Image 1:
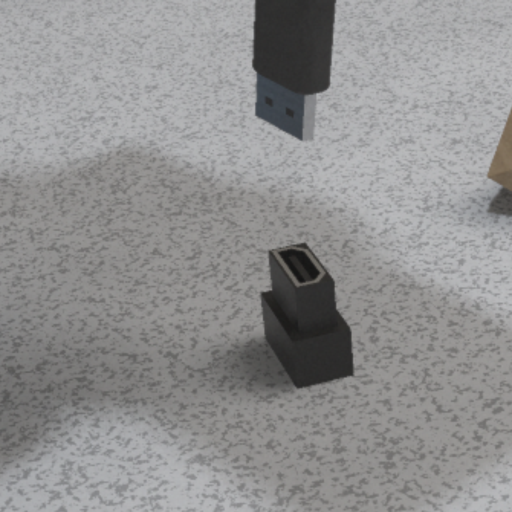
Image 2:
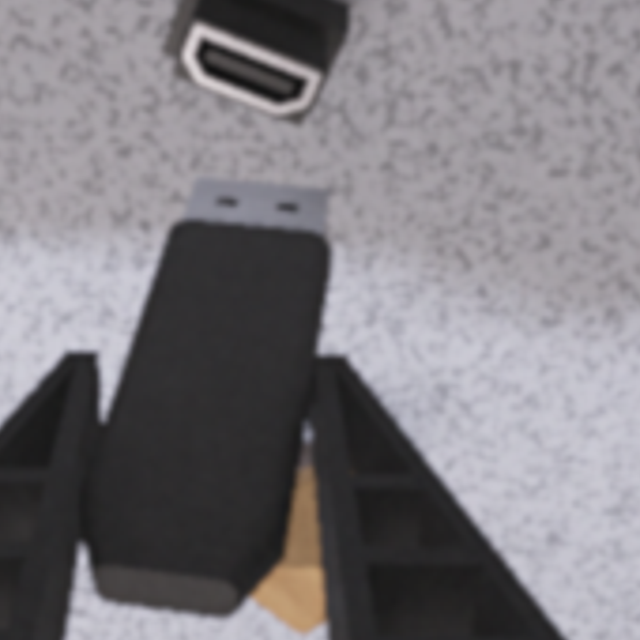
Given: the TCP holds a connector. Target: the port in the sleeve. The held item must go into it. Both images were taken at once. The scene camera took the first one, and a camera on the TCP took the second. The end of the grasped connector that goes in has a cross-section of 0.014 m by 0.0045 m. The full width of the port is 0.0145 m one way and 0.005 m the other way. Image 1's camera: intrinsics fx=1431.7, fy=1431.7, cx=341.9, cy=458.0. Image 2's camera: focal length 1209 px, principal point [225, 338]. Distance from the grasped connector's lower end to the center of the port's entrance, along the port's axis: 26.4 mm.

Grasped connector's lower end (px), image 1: [287, 127]
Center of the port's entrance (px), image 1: [300, 264]
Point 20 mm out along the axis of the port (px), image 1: [291, 168]
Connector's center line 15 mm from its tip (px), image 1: [292, 47]
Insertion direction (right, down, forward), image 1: [0.06, 0.81, 0.58]
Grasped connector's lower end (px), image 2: [263, 198]
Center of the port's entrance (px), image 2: [248, 74]
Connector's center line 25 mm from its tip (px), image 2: [223, 359]
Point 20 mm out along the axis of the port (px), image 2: [235, 148]
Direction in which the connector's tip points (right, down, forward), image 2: [0.17, -0.66, 0.73]
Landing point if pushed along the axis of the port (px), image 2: [275, 95]
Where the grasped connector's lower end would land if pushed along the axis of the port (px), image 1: [299, 254]

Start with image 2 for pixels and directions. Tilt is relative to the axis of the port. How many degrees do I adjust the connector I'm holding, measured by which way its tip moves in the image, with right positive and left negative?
-4°

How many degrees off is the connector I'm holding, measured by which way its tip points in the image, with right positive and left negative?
4°

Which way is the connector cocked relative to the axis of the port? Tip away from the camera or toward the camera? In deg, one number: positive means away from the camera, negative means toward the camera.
-7

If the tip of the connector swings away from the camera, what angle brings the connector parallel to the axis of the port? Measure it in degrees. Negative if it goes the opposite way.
7

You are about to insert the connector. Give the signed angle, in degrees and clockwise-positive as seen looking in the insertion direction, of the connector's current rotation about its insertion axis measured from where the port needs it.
-21°

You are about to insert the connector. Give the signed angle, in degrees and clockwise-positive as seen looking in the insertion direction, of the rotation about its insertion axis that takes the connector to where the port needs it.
+21°
